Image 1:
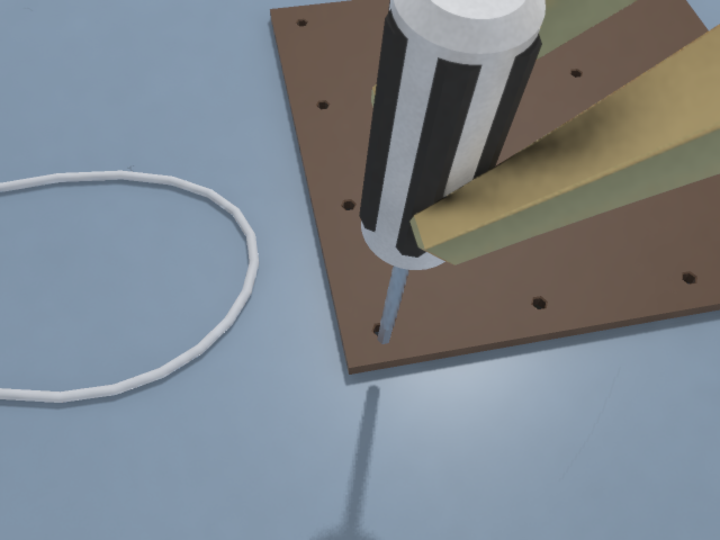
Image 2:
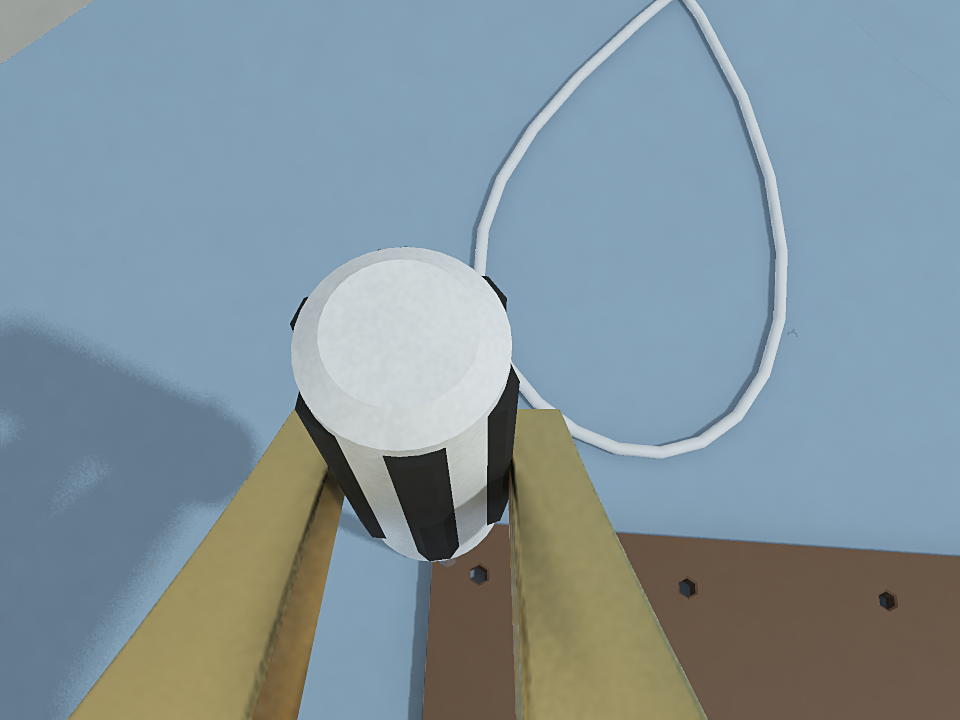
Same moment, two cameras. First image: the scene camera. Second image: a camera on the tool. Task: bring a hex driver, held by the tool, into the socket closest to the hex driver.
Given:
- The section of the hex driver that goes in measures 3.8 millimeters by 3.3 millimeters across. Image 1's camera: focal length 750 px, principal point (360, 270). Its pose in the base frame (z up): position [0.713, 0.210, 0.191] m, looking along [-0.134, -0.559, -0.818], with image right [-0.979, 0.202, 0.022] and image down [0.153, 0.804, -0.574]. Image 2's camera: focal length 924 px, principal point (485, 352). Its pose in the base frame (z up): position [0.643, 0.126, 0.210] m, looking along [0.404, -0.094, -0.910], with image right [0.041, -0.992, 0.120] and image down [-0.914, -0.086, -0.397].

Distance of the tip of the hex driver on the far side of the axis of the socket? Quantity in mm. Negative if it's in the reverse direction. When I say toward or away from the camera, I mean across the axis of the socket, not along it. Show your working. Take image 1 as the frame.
Image 1: tip at (383, 338), socket at (380, 329)
Image 2: tip at (447, 558), socket at (479, 574)
Let g be the gap along the axis, d the offset away from image 1's camera, and s the offset to the right in image 1
s ≈ 1.1 mm
In image 1 it looks -2.4 mm out along the axis: 0.51 g + 0.86 d = -2.4
In image 2 it looks -7.3 mm across the axis (right is positive): 0.97 d + 0.22 s = -7.3
Solving: g = 8.4 mm, d = -7.8 mm
So: -7.8
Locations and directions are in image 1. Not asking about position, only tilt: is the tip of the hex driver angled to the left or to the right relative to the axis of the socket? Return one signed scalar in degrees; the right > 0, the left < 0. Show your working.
Tip at (383, 338)
50 mm back along its center line: (406, 245)
If it were straight, that would be at (394, 224)
The difference has a component of 13.9 px to the right
At about 4.63 px/mm, that's 13.9 / 4.63 = 3.0 mm
Its top leans asin(3.0 / 50) = 3° that way, so its tip points to the left
So: -3
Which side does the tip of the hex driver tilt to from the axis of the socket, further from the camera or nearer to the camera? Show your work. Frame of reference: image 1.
Tip at (383, 338)
50 mm back along its center line: (406, 245)
If it were straight, that would be at (394, 224)
The difference has a component of 19.4 px nearer to the camera
At about 3.65 px/mm, that's 19.4 / 3.65 = 5.3 mm
Its top leans asin(5.3 / 50) = 6° that way, so its tip points further from the camera
So: Further
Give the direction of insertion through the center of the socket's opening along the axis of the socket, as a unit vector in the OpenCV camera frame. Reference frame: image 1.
[-0.02, 0.57, 0.82]
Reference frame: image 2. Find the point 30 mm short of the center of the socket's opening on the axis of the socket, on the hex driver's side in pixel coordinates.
(497, 545)
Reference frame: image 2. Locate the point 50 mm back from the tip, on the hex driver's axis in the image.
(436, 505)
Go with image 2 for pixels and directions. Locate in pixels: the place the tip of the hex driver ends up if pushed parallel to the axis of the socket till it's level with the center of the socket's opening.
(444, 566)
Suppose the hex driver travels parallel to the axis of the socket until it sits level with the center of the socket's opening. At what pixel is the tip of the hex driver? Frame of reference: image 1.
(382, 353)
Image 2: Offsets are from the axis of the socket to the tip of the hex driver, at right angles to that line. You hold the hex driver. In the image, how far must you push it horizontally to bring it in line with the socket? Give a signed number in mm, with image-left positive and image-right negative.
-7.7 mm
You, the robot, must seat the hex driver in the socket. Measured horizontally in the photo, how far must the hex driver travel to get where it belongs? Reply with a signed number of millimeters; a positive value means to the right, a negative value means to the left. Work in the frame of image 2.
+7.7 mm
